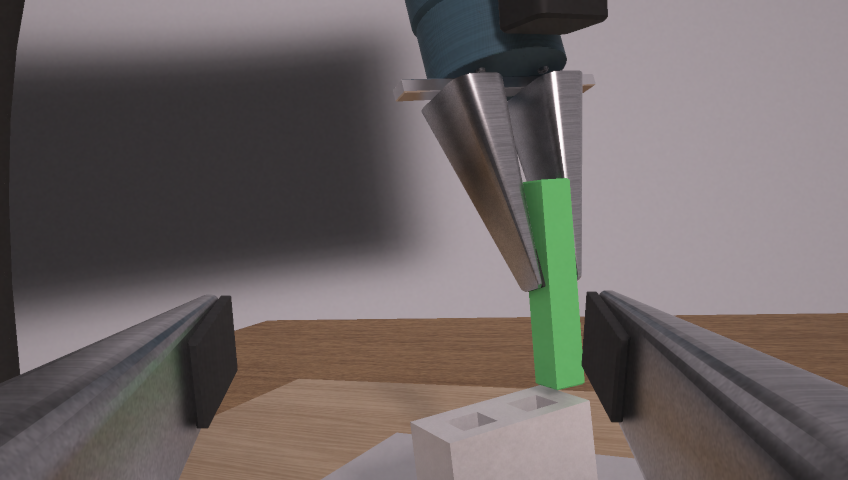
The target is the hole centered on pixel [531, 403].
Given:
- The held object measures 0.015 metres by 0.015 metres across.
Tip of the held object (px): (560, 384)
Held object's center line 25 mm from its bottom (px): (555, 327)
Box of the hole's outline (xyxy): [506, 394, 558, 411]
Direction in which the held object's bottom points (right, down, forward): [0.08, 1.00, 0.04]
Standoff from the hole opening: 0.39 cm
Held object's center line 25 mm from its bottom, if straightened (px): (554, 328)
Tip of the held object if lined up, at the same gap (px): (530, 394)
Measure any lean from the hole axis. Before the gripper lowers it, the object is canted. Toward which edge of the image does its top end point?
Right
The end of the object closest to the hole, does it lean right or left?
It leans left.
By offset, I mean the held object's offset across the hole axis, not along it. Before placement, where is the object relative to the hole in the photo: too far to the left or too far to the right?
It's too far to the right.
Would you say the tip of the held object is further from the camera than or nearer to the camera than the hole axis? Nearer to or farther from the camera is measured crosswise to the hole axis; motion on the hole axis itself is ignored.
Further
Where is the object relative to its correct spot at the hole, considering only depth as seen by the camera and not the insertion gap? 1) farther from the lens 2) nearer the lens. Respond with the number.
1
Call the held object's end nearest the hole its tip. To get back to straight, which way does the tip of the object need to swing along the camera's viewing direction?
Away from the camera
